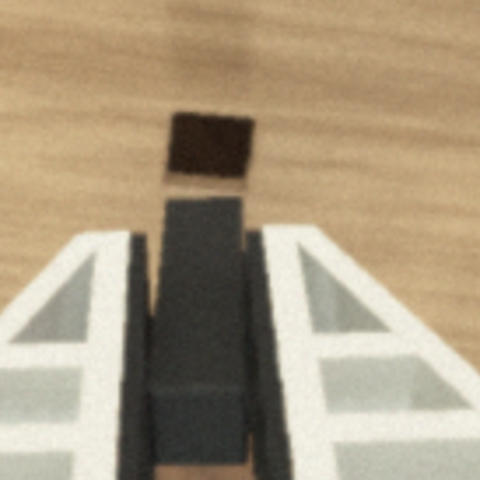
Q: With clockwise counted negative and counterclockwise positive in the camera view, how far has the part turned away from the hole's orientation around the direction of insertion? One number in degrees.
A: +8°
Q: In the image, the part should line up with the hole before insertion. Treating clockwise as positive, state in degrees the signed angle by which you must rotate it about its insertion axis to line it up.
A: +8°
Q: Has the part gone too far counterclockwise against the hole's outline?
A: Yes
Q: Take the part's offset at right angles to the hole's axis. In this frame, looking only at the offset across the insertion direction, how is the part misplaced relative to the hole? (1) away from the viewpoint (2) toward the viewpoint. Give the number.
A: 1
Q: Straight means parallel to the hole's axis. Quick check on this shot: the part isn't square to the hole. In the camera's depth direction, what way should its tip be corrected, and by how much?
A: Toward the camera, 2°
